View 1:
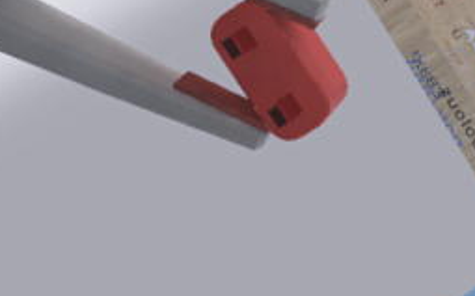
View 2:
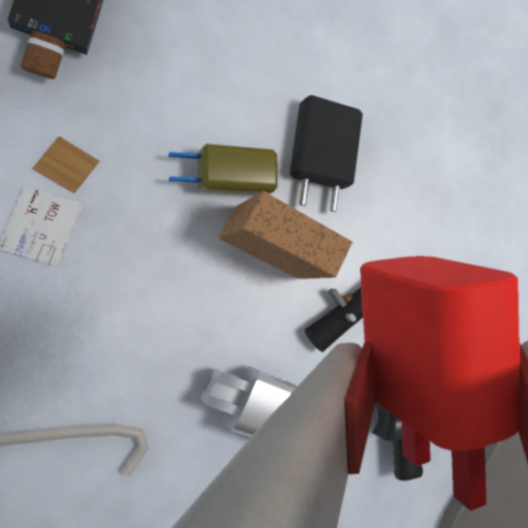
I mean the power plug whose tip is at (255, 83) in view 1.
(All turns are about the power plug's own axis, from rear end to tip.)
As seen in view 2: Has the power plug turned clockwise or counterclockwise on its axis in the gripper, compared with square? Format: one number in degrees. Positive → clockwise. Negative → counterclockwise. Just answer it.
-31
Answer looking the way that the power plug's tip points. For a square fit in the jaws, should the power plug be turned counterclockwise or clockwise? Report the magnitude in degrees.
Clockwise, 31°
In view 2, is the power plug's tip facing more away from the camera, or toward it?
Away
